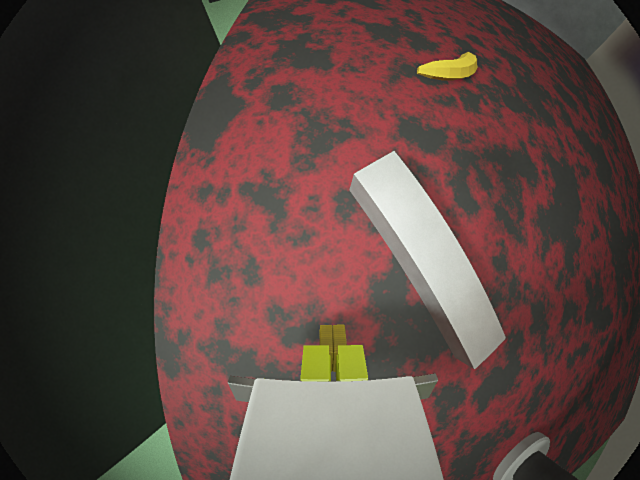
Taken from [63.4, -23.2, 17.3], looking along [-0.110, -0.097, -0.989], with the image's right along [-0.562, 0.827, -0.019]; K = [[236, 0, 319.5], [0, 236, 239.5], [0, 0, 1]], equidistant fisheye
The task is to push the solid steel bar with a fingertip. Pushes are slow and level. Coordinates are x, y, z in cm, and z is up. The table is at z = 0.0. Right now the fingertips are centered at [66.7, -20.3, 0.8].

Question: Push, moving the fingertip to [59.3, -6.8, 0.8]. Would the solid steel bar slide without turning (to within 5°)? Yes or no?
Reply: No

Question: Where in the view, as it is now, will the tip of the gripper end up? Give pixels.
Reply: [503, 331]

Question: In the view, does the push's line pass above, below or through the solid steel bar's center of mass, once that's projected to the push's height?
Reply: Below it

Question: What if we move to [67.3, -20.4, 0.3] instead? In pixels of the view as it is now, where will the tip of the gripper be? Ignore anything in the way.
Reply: [326, 338]
